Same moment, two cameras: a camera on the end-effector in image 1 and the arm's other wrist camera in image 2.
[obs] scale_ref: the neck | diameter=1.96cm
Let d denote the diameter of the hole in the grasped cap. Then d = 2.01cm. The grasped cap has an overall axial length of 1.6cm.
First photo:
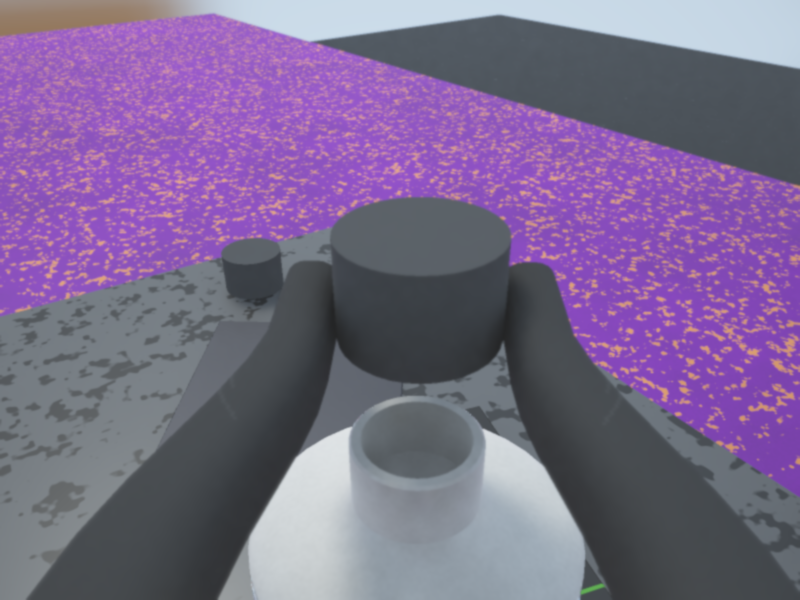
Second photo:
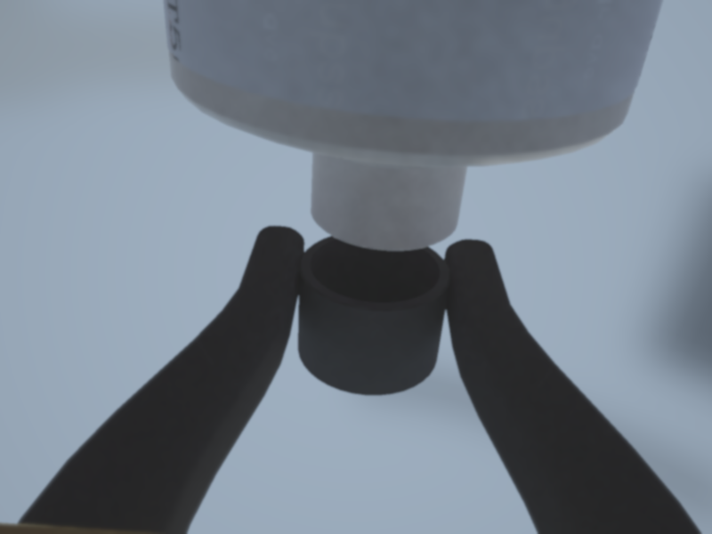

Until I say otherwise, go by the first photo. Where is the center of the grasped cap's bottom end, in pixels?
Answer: [419, 334]
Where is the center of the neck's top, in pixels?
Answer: [416, 437]
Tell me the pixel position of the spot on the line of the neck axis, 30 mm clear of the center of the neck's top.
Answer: [419, 248]
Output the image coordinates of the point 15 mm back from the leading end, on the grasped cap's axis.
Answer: [420, 239]
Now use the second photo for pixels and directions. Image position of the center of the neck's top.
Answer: [383, 215]
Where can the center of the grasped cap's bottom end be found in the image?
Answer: [375, 265]
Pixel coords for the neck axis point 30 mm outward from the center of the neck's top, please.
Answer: [367, 383]
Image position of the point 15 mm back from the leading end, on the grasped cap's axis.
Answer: [368, 342]
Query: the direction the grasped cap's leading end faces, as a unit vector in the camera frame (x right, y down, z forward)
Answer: [0.06, -0.85, -0.53]
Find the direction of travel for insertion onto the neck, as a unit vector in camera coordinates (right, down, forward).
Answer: [0.07, -0.85, -0.53]
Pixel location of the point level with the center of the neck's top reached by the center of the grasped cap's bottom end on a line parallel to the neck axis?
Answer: [382, 191]
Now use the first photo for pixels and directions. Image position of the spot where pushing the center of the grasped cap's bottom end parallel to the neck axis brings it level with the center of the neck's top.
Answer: [418, 403]
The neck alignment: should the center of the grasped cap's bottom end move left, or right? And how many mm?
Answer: Left, 0.2 mm
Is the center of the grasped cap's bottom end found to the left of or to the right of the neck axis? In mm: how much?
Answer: Right, 0.2 mm
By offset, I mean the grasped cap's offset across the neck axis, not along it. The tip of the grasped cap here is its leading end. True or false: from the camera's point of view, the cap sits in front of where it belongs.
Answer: False
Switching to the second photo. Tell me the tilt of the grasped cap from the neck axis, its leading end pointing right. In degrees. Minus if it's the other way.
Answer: 0
